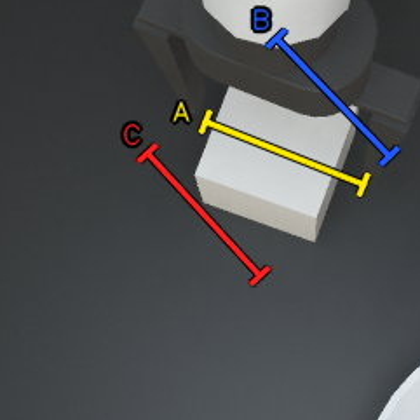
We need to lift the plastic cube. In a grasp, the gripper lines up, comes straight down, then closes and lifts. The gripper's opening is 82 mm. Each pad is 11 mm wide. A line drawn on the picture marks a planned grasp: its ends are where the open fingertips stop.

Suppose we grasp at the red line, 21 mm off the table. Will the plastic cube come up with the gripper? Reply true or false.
false
